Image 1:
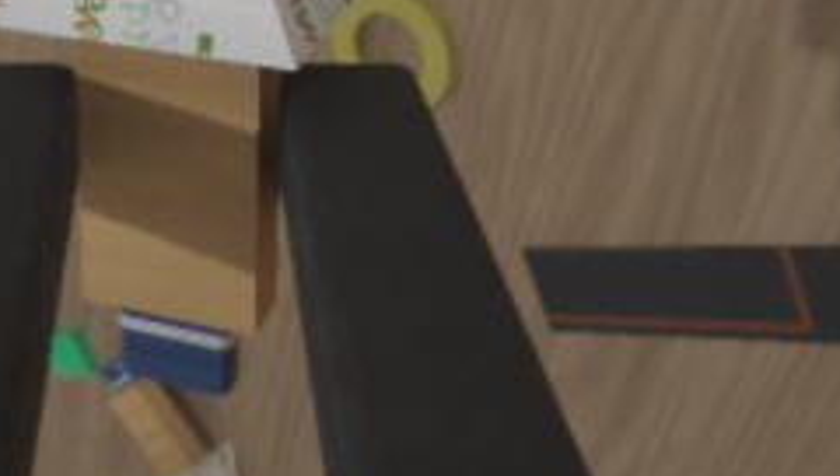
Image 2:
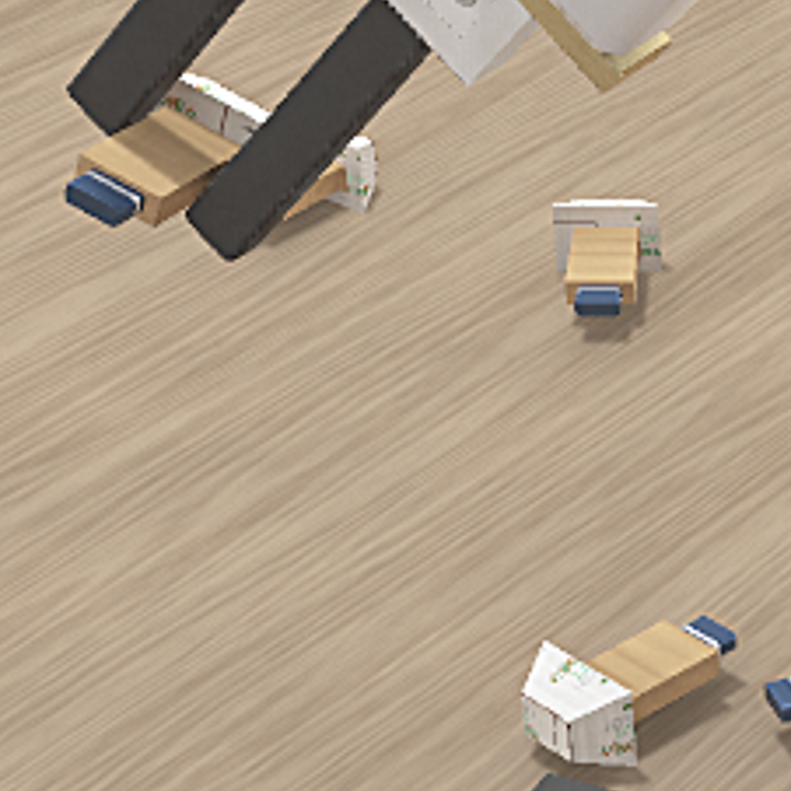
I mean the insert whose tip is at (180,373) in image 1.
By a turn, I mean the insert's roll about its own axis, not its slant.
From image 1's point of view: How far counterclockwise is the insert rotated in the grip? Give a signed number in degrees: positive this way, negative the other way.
-22
